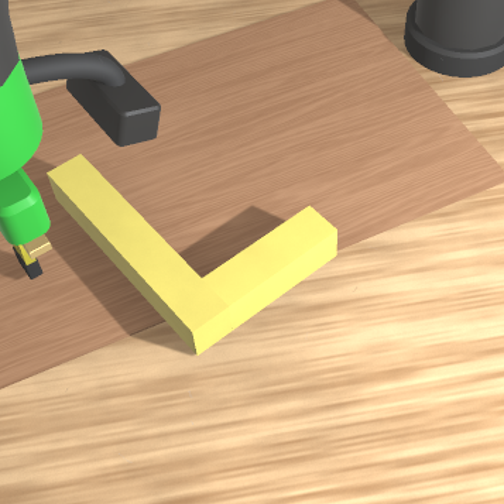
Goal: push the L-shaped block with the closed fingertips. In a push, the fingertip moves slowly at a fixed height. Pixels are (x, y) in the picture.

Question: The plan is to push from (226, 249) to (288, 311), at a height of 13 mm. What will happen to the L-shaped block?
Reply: It slides, and turns clockwise by about 15° (seen from above).
